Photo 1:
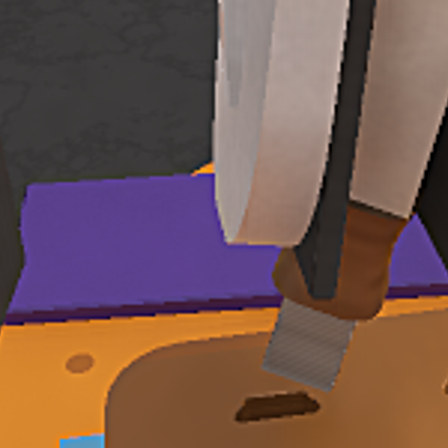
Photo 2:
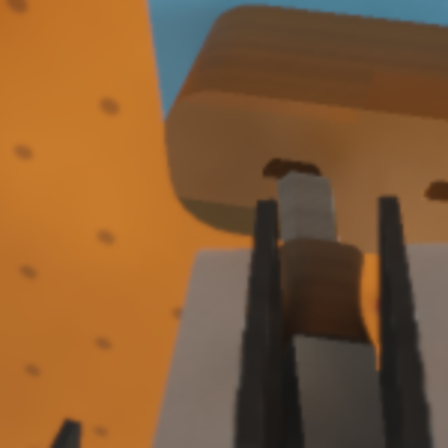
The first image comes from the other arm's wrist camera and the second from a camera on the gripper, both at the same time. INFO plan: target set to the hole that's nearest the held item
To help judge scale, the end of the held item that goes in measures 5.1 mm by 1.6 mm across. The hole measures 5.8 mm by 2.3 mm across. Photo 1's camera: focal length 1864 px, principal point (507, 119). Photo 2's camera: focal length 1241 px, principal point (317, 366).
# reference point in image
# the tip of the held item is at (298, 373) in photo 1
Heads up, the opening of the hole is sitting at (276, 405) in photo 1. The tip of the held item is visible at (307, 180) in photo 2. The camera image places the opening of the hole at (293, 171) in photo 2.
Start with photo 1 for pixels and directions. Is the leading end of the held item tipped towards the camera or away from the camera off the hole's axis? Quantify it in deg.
away, 6°

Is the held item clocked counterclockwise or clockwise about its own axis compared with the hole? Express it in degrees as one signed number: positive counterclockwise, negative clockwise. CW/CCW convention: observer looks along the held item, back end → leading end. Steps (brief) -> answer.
Across its leading end, its midline runs from (264, 361) to (332, 385)
Matched to the hole, that would run from (262, 370) to (333, 376)
So it's rolled about 20° clockwise
Answer: -20

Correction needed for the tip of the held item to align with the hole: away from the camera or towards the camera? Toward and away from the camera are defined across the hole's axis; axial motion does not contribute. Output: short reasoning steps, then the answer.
Photo 1: leading end at (298, 373), hole at (276, 405)
Photo 2: leading end at (307, 180), hole at (293, 171)
Let g be the gap along the axis, d the offset away from photo 1's camera, and s the offset to the right in photo 1
s ≈ 1.7 mm
In photo 1 it looks 2.0 mm out along the axis: 0.71 g + 0.7 d - 0.01 s = 2.0
In photo 2 it looks 0.3 mm out along the axis: 0.67 g - 0.71 d - 0.22 s = 0.3
Solving: g = 2.0 mm, d = 0.9 mm
Answer: towards
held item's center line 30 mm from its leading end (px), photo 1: (412, 45)
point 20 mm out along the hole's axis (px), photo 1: (249, 179)
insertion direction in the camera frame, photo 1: [0.01, 0.80, 0.59]
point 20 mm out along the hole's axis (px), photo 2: (233, 334)
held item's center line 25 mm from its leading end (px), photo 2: (331, 422)
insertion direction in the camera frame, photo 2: [0.22, -0.74, 0.64]
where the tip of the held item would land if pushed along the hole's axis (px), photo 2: (312, 166)
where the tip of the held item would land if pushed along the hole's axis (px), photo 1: (300, 393)
